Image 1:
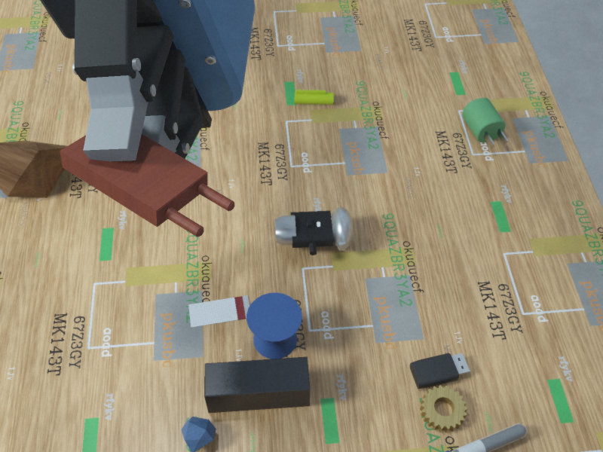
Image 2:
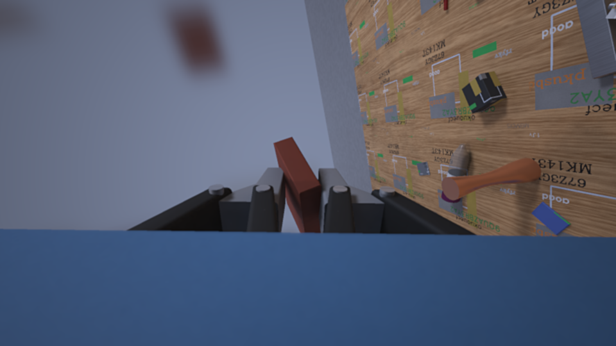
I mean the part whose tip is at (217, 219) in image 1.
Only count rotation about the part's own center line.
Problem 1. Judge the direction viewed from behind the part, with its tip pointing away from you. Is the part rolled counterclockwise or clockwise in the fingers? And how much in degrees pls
counterclockwise, 24°

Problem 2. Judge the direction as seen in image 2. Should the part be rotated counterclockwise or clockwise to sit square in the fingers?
clockwise
